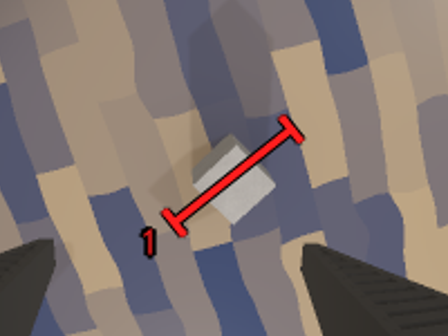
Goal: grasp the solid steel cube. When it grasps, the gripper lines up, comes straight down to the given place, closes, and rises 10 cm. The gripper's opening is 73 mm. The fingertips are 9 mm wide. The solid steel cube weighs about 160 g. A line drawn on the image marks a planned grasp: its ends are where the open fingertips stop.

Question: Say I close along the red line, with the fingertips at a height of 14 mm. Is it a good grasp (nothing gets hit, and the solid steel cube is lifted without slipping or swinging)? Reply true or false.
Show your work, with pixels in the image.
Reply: Open fingertips: (174, 222) and (291, 129)
Way in: clear.
The fingers overlap it by 13 mm from their tips.
Width at the pads: 27 mm
Once gripped, the pads press on it head-on.
Weight: about 160 g
Center of mass: (232, 177), 0 mm horizontally from the middle of where it's gripped
The pads can hold that.
Answer: true
